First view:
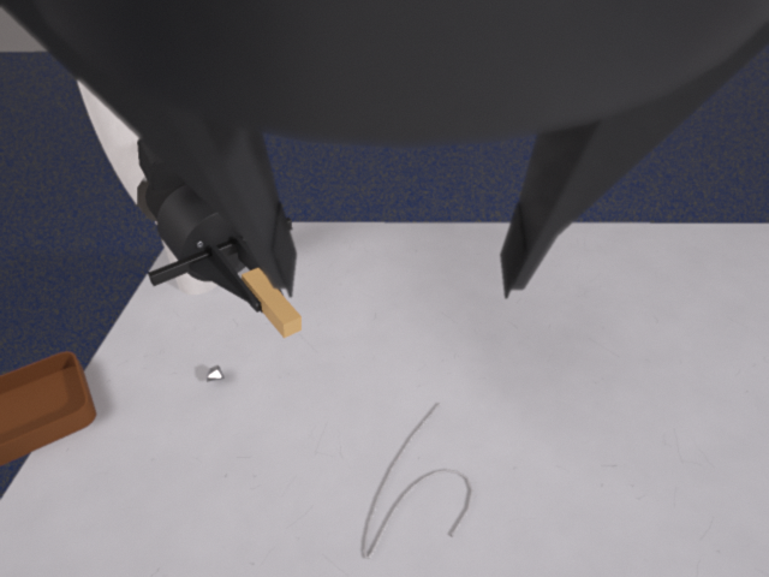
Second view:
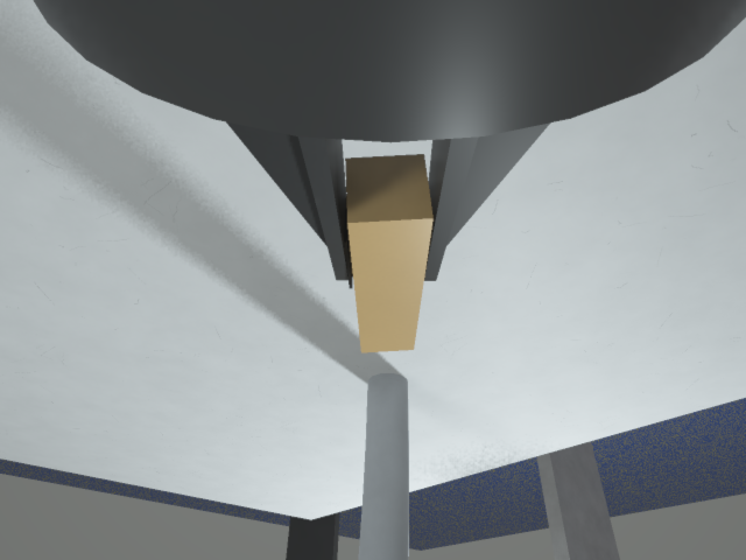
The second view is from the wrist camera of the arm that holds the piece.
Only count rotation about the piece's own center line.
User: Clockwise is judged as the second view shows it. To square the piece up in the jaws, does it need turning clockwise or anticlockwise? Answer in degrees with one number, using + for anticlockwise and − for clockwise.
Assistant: -4.0
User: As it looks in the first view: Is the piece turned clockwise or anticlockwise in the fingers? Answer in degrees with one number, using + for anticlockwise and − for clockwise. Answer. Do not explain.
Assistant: -4.0
